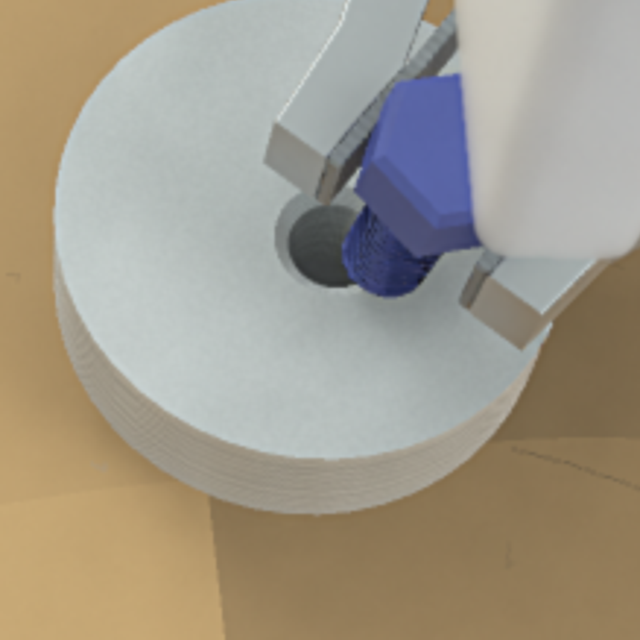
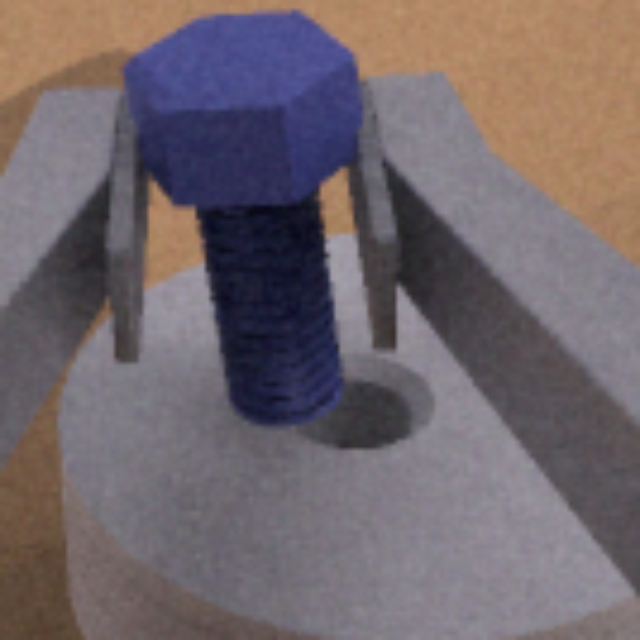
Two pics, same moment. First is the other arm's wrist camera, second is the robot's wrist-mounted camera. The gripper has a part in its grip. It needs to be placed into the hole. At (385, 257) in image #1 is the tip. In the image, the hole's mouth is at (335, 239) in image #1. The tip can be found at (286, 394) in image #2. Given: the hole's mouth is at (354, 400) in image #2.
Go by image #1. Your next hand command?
Tilt the part's rear end 7° to the left and 3° away from the viewer, pivoting on its tip. Shift the part 6.9 mm to the left and 1.5 mm away from the viewer. Then guide it straight in.

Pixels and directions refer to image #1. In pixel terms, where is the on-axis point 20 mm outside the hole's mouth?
(352, 169)

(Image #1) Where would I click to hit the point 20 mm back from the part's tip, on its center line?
(422, 202)

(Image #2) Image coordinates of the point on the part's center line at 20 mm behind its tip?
(261, 227)

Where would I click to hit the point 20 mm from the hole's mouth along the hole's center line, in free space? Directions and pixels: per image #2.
(362, 234)

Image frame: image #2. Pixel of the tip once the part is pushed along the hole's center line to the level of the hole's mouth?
(286, 408)

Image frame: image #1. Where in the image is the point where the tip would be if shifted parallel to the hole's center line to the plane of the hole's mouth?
(383, 262)

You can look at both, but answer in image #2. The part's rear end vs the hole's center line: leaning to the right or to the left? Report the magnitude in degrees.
8° left

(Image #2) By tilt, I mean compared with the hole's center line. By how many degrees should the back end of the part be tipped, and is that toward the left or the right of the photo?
8°, toward the right.
